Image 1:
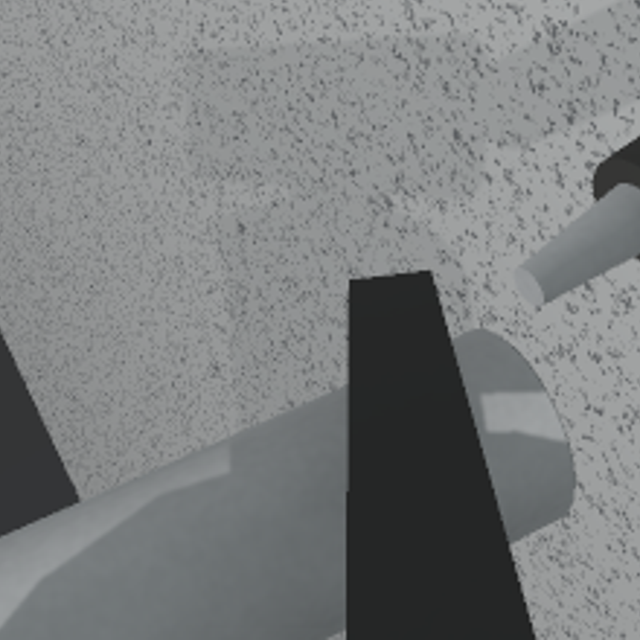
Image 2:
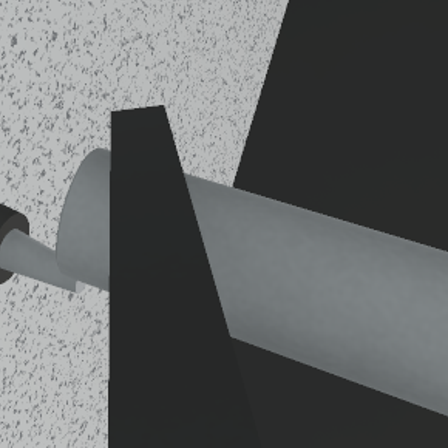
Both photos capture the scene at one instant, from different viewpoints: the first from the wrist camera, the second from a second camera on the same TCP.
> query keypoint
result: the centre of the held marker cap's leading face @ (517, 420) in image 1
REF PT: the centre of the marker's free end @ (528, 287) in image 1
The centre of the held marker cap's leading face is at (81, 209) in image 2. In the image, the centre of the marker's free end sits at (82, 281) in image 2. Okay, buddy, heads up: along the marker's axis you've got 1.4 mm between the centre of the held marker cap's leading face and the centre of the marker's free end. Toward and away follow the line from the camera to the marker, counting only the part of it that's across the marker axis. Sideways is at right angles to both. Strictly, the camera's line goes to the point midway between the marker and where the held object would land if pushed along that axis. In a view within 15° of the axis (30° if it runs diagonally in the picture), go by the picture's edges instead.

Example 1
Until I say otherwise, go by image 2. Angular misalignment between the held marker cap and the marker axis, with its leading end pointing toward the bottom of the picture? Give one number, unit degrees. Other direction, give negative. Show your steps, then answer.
Leading end at (81, 209)
30 mm back along its center line: (385, 310)
If it were straight, that would be at (378, 328)
The difference has a component of 21.8 px toward the top of the picture
At about 11.99 px/mm, that's 21.8 / 11.99 = 1.8 mm
Its back end leans asin(1.8 / 30) = 3° that way, so its leading end points toward the bottom of the picture
Answer: 3
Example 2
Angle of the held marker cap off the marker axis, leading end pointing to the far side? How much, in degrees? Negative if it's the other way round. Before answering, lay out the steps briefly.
If it were straight, the held marker cap would be seen about 65° from end-on
It's seen about 73° from end-on
Its back end leans 73 - 65 = 8° to the far side, so its leading end points to the near side
Answer: -8
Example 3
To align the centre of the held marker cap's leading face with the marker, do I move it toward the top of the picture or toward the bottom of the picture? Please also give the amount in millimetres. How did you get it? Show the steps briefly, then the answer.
Leading end at (81, 209), marker at (82, 281)
Gap along the axis ≈ 1.4 mm
Pushed straight on, it lands at (70, 205)
Its miss has a component of 65.2 px toward the top of the picture
Scale that way ≈ 9.93 px/mm
Offset = 65.2 / 9.93 = 6.6 mm
Answer: down, 6.6 mm
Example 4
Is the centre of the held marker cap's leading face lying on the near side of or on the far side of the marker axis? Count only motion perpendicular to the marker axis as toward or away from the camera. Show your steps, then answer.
Image 2: leading end at (81, 209), marker at (82, 281)
Image 1: leading end at (517, 420), marker at (528, 287)
Let g be the gap along the axis, d the offset away from image 2's camera, and s the offset downward in image 2
s ≈ -6.6 mm
In image 2 it looks -2.6 mm out along the axis: 0.92 g + 0.4 d + 0.01 s = -2.6
In image 1 it looks 6.7 mm across the axis (down is positive): -0.94 d + 0.34 s = 6.7
Solving: g = 1.4 mm, d = -9.5 mm
Answer: near side
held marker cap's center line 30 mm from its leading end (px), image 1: (98, 620)
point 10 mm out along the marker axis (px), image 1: (406, 369)
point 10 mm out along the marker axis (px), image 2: (163, 317)
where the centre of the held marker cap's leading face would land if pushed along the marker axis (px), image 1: (532, 409)
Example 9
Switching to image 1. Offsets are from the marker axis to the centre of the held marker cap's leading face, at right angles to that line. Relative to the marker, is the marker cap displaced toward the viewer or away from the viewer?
Away from the viewer
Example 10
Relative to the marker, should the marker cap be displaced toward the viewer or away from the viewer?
Toward the viewer
